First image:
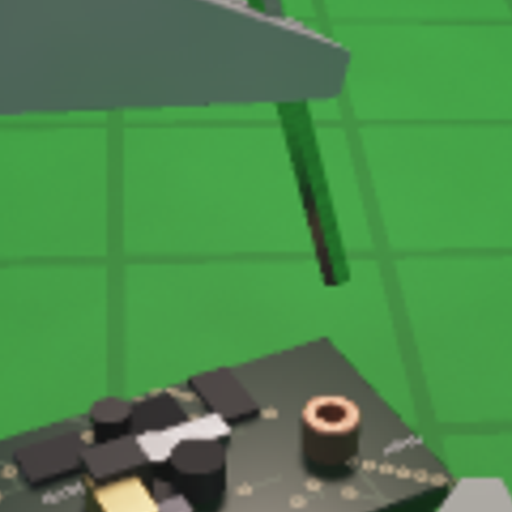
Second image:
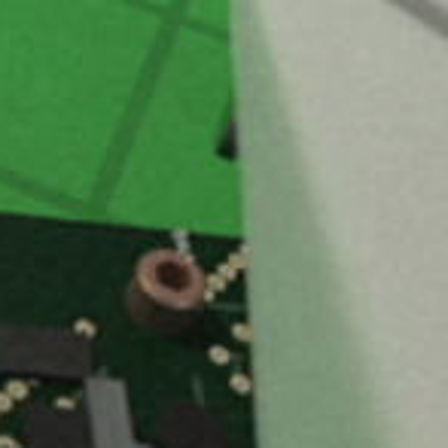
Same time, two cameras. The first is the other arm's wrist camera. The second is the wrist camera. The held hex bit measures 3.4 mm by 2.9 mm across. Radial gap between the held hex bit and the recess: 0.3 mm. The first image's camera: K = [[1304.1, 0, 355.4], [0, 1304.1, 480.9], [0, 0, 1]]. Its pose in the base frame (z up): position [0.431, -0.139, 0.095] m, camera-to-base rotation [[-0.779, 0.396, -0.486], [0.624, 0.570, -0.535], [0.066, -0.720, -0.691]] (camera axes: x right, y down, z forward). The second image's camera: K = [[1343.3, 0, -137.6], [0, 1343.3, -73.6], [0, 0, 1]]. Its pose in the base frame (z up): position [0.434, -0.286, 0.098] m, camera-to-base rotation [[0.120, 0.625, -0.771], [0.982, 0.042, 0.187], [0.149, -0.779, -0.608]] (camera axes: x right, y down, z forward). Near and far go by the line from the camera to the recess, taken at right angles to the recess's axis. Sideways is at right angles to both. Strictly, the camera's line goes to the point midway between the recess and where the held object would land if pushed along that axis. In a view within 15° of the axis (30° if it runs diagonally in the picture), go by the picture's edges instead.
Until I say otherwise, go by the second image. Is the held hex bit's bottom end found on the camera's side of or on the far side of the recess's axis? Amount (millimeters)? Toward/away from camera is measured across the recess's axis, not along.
0.4 mm to the camera's side
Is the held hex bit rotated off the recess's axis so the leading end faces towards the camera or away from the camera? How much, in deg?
Unclear from this view: probably between 8° away and 40° away. I'd look again from closer, or from another side.
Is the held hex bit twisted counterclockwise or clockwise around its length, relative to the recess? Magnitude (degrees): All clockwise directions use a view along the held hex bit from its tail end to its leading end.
Can't tell exactly from this view: probably between 23° clockwise and 6° counterclockwise. I'd look again from closer, or from another side.
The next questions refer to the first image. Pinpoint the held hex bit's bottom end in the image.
[337, 279]
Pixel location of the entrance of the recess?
[331, 413]
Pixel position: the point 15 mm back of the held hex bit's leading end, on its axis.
[306, 159]
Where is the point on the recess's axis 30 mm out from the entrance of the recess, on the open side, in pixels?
[347, 193]
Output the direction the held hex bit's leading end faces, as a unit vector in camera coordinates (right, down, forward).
[0.20, 0.70, 0.68]
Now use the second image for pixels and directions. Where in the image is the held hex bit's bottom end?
[228, 147]
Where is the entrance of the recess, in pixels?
[173, 275]
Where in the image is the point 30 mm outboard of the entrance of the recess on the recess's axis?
[273, 61]
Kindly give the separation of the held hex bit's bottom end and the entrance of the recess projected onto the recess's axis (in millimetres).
19.0
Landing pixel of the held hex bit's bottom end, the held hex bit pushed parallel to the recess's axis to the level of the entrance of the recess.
[168, 276]
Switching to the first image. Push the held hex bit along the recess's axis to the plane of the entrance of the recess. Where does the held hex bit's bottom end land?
[328, 411]
